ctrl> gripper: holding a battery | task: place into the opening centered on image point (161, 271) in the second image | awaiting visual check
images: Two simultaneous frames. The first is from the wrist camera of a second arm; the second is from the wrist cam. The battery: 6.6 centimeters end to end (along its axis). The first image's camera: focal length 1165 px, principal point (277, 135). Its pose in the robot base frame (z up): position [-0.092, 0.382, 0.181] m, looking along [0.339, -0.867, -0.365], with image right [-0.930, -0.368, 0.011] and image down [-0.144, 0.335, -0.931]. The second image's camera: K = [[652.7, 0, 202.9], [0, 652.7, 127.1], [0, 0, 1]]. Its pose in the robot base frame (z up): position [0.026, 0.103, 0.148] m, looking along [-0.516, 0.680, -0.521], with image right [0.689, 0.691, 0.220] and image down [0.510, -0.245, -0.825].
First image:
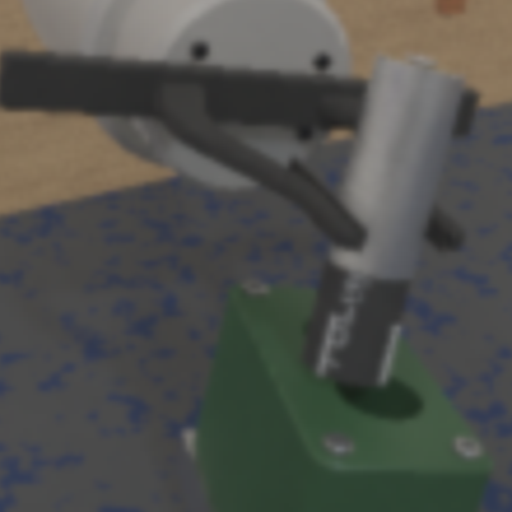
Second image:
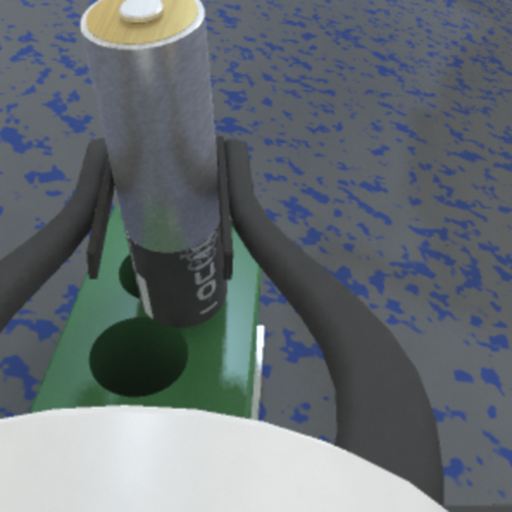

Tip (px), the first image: (342, 368)
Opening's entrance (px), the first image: (378, 394)
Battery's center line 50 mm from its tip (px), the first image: (402, 136)
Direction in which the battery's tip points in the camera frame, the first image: [-0.23, 0.96, 0.14]
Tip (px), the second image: (183, 290)
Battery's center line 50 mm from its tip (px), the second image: (154, 96)
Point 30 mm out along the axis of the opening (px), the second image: (156, 156)
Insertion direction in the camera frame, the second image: [0.00, 0.86, 0.51]
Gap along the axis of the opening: 1.5 mm
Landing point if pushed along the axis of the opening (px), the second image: (183, 295)
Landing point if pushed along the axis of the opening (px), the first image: (341, 375)
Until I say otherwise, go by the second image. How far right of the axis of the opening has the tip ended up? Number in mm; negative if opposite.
4.6
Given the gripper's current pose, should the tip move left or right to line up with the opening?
Left
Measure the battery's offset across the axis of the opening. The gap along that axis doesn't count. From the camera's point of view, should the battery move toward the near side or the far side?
Toward the far side.
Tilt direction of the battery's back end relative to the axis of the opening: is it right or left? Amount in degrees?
Left, 5°
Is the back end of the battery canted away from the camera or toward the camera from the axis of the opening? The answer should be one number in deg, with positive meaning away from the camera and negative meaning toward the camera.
-8
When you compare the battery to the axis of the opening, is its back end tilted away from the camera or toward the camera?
Toward
